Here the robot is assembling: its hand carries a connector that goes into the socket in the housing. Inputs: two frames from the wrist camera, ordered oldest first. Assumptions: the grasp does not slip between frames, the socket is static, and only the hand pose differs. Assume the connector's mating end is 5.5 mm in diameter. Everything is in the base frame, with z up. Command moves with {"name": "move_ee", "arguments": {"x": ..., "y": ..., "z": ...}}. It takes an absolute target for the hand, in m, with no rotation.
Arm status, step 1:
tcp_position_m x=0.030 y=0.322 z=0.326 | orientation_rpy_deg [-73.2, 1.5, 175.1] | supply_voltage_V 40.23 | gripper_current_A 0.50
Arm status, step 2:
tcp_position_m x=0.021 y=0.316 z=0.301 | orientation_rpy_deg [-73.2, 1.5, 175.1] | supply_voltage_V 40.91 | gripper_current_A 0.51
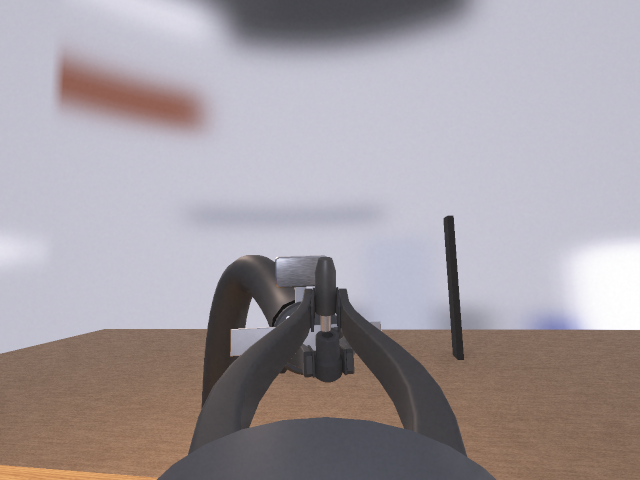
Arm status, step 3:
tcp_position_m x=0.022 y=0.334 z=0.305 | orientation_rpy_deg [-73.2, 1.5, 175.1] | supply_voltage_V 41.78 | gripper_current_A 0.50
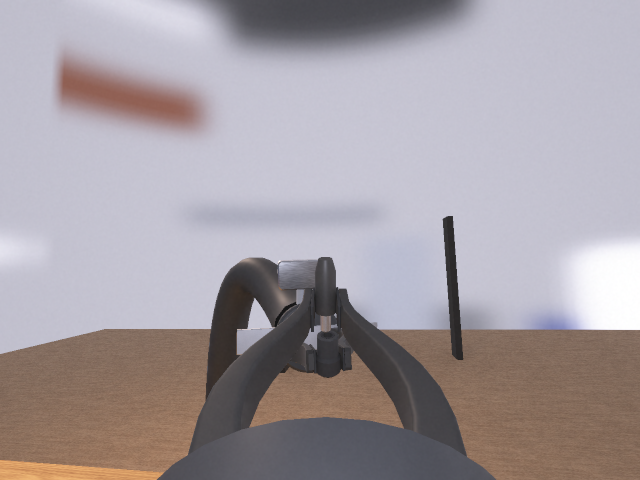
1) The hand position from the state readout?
x=0.022 y=0.334 z=0.305

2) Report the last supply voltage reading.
41.78 V
